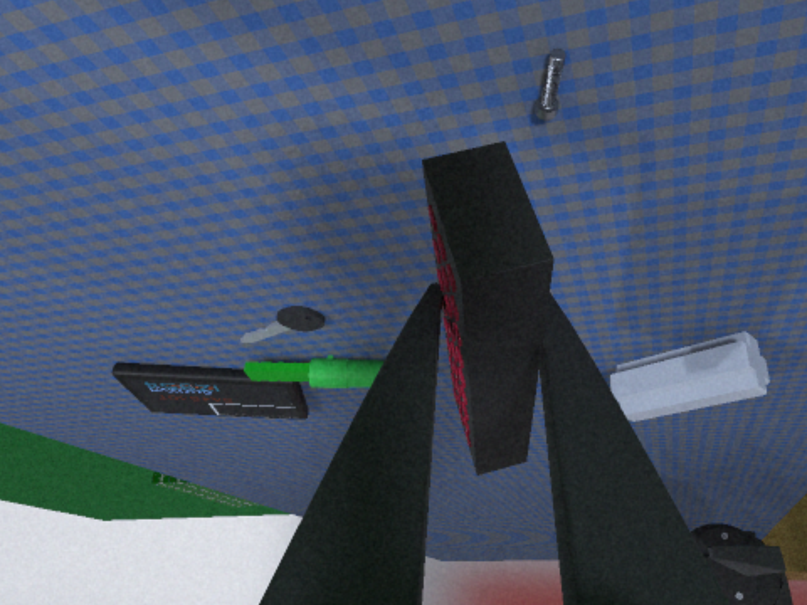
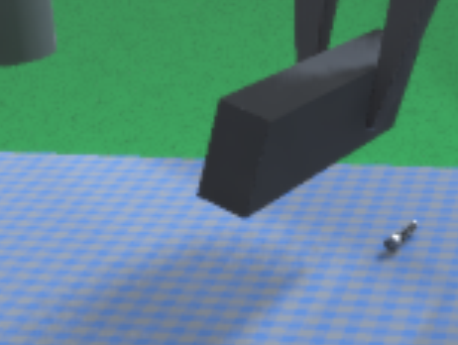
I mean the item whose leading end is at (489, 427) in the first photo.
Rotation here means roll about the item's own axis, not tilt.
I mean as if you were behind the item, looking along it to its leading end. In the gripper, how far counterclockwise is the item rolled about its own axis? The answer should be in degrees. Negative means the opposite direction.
16.3
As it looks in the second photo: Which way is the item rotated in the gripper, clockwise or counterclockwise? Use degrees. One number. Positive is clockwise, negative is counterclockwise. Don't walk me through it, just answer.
16.3
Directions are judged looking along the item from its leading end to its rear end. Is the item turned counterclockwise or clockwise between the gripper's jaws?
Clockwise
